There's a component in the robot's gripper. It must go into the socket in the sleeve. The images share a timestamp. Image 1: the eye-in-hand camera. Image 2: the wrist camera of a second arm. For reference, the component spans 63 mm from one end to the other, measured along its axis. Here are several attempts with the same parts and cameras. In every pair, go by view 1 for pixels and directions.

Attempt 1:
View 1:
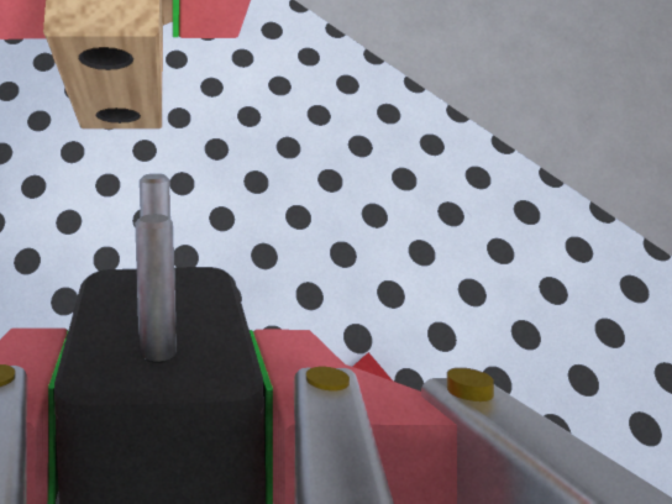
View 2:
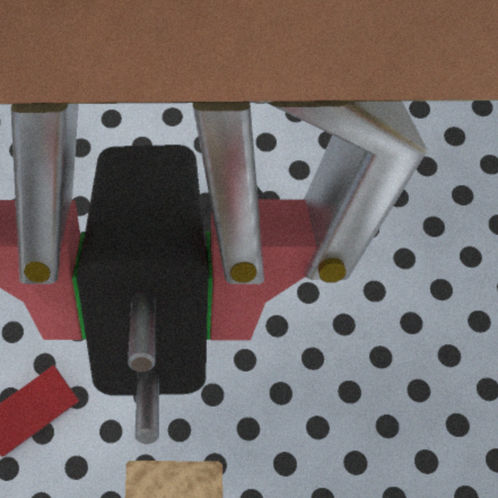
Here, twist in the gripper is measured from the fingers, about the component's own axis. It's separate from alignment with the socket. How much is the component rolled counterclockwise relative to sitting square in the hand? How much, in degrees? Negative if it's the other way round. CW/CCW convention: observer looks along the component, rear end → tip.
0

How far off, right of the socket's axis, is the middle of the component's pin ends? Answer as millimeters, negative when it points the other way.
5.6

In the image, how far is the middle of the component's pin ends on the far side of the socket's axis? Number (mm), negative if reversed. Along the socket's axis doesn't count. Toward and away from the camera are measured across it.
6.9
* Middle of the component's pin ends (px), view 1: [154, 195]
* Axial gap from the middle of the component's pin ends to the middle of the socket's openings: 11.7 mm

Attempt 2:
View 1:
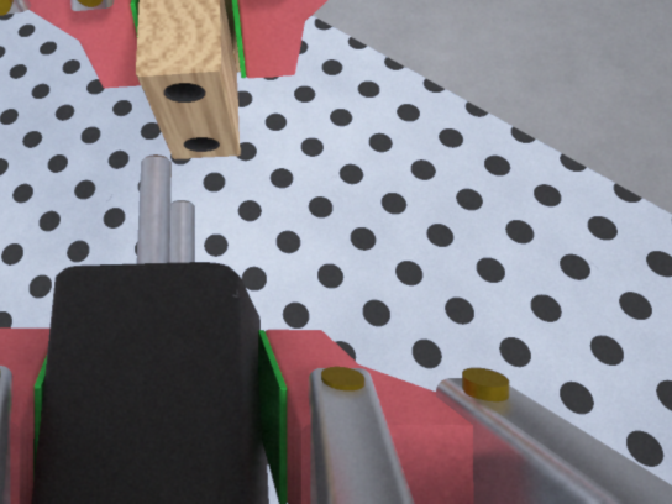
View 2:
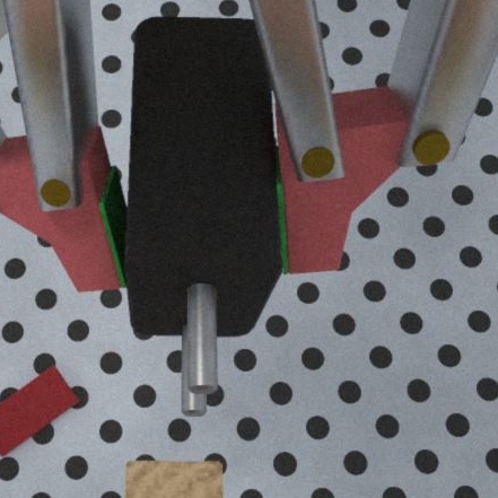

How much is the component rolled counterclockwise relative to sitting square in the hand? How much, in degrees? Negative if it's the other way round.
13

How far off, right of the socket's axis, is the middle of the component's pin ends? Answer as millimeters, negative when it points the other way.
-3.6

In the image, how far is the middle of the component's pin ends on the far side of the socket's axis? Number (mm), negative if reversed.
0.8
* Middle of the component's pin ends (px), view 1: [170, 183]
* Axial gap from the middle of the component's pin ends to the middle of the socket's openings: 10.3 mm
